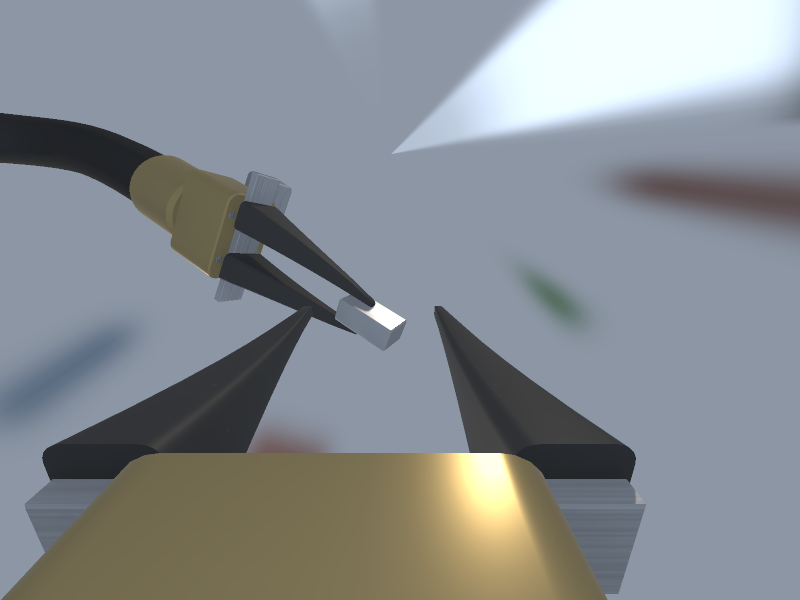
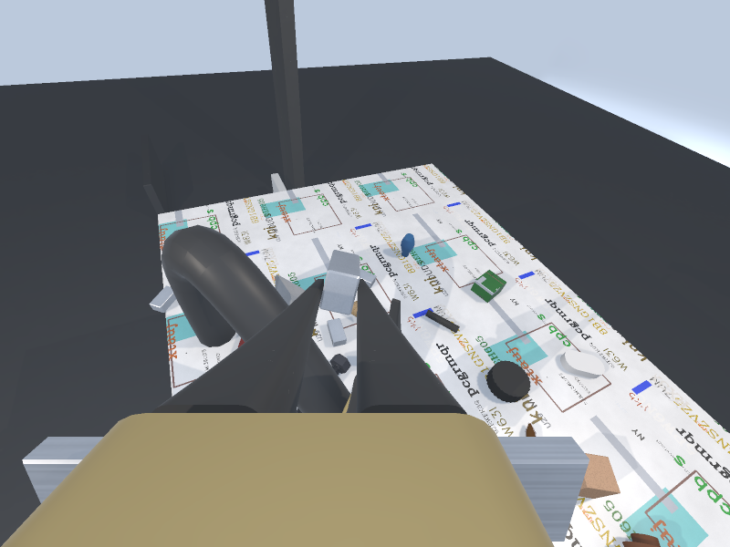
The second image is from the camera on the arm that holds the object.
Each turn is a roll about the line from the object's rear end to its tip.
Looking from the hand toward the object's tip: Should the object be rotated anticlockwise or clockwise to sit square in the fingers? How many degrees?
13° anticlockwise

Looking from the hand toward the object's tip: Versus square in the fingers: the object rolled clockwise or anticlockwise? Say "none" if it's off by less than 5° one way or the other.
clockwise

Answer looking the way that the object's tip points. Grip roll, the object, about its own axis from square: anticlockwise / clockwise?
clockwise

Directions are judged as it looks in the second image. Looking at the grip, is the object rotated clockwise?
yes
